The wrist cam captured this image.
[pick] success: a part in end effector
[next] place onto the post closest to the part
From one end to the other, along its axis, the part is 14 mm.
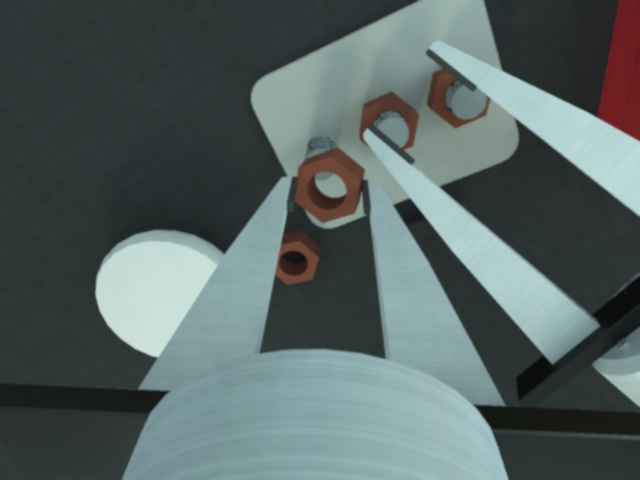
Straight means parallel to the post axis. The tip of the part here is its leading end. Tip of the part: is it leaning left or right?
Right.
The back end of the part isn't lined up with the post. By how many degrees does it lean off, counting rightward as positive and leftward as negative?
-11°
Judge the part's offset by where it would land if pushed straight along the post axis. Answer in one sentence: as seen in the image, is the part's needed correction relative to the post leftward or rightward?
Its needed correction is leftward.
